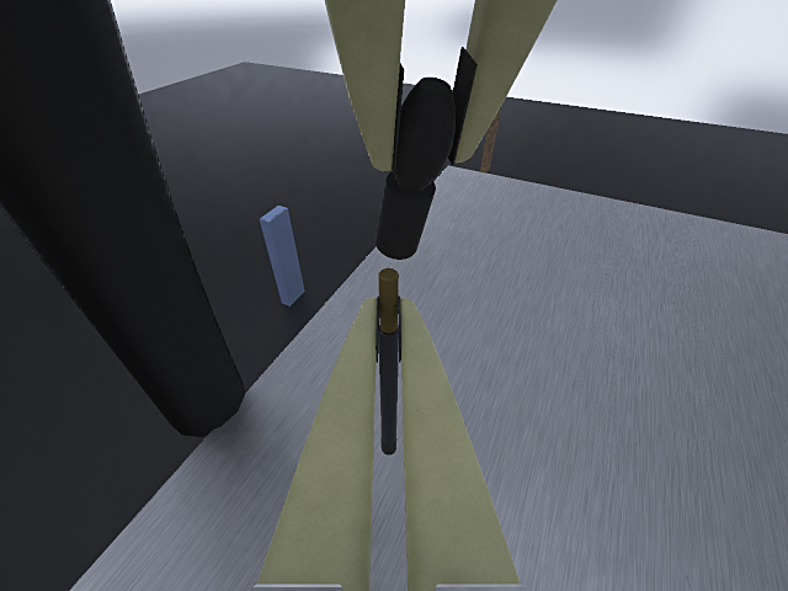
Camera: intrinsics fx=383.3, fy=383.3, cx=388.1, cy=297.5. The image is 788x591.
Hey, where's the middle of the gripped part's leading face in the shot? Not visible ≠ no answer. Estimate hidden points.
(396, 243)
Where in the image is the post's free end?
(388, 273)
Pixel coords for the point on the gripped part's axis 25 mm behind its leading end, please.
(411, 183)
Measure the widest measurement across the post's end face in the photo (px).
17 px
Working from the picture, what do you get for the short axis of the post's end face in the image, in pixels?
10 px
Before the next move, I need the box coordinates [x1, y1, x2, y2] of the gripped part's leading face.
[375, 228, 417, 260]
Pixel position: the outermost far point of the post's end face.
(388, 268)
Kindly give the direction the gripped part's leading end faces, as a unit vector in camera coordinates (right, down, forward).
[-0.15, 0.57, 0.81]
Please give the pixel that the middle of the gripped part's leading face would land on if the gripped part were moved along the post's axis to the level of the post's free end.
(395, 274)
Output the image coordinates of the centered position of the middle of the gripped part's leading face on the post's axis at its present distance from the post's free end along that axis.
(388, 242)
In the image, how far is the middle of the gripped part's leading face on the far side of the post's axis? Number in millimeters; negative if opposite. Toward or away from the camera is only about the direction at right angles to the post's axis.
-0.9
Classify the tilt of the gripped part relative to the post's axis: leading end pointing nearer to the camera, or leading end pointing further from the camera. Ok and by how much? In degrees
further, 12.2°
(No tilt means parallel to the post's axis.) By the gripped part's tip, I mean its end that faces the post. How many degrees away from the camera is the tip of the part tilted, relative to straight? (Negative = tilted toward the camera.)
12.2°
